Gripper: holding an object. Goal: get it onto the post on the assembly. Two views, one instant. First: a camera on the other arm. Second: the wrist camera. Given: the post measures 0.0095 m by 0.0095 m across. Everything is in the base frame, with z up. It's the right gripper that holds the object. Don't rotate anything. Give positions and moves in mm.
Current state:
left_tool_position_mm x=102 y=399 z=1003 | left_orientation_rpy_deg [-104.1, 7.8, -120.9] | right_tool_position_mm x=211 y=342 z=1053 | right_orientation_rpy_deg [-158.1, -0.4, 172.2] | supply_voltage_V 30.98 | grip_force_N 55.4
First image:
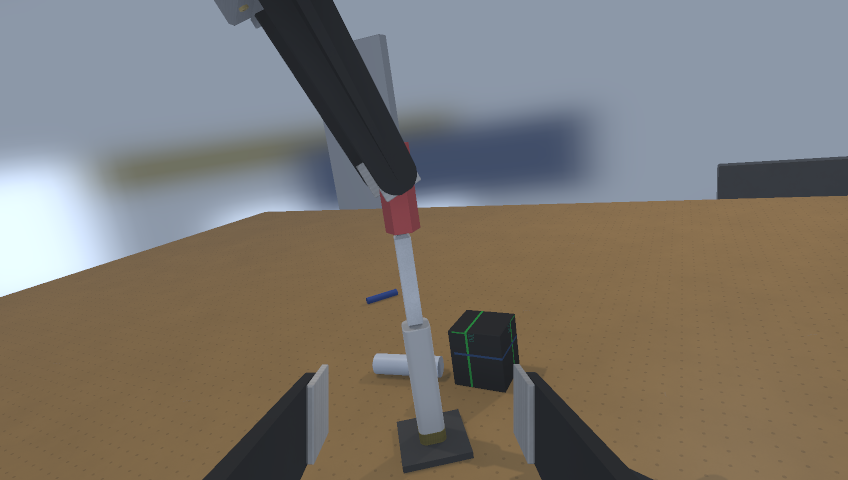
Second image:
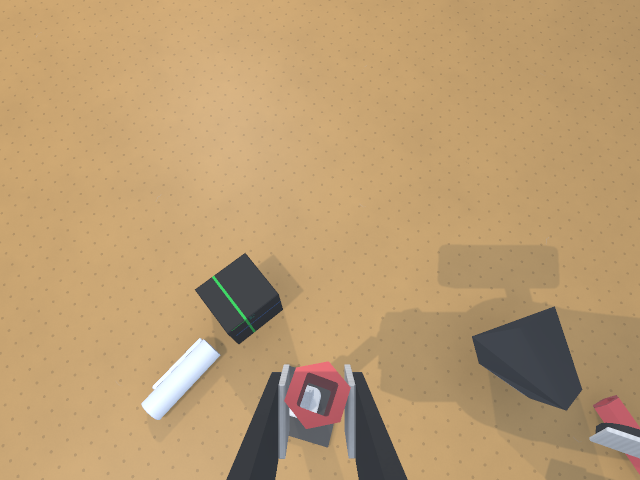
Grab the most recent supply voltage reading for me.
30.98 V
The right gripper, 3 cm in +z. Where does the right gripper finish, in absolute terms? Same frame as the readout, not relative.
x=211 y=342 z=1083
